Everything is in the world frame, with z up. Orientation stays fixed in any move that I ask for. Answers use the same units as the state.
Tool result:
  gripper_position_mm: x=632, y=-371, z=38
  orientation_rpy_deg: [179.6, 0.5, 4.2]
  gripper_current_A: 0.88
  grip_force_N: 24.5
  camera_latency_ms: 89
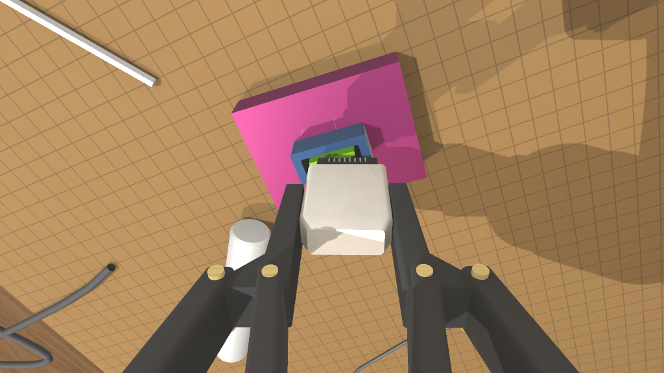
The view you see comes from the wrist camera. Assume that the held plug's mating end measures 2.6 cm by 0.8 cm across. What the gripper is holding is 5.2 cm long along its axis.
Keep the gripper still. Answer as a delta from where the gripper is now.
x=0, y=0, z=0

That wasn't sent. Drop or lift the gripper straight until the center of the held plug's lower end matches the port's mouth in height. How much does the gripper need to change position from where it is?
x=0, y=0, z=-1
